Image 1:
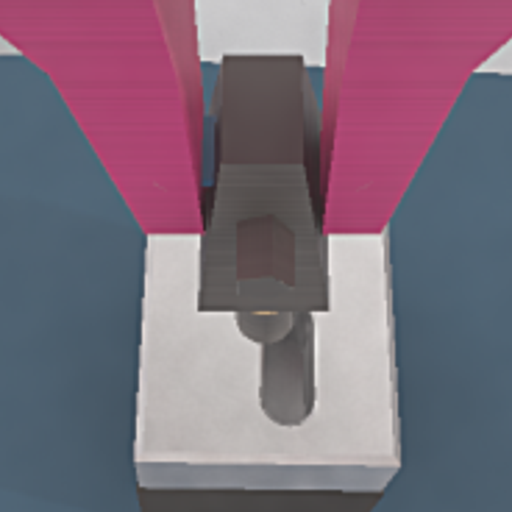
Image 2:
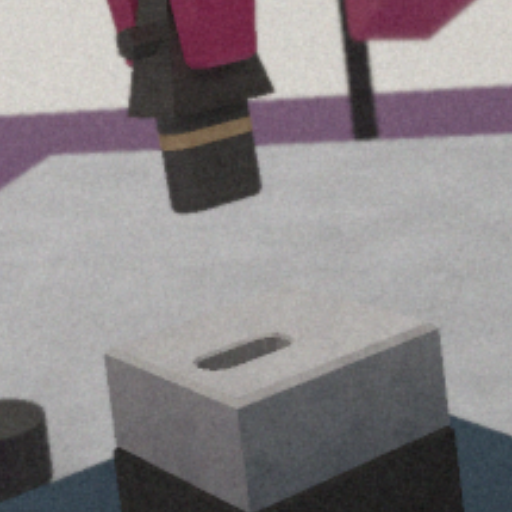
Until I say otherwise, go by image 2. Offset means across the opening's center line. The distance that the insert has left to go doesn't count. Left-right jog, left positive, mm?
-1.3 mm

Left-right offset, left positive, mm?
1.3 mm

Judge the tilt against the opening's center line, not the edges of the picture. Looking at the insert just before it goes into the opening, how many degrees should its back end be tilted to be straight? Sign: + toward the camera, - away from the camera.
+3.1°

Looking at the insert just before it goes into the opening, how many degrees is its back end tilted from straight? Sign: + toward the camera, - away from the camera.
-3.1°

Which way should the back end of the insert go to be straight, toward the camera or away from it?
Toward the camera, by 3.1°.

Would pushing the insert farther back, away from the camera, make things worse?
Yes

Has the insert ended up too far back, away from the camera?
Yes

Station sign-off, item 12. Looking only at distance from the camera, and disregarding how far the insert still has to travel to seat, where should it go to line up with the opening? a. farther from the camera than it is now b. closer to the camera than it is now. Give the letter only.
b

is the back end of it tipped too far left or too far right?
left

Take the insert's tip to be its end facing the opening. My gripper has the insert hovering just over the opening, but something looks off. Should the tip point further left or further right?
Further left.
